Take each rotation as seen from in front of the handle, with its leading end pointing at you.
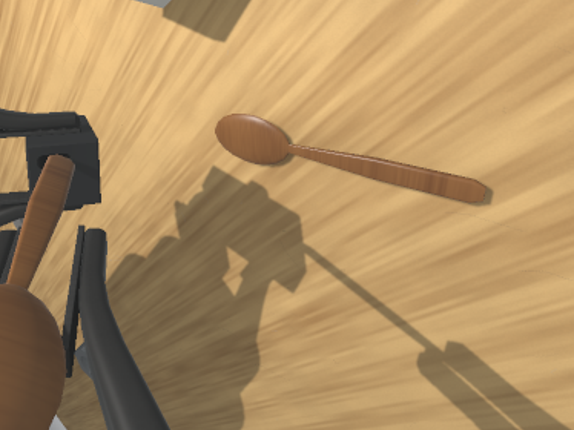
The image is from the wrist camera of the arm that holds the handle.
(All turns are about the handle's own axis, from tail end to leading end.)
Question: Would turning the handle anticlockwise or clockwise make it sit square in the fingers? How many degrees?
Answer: 22 deg clockwise
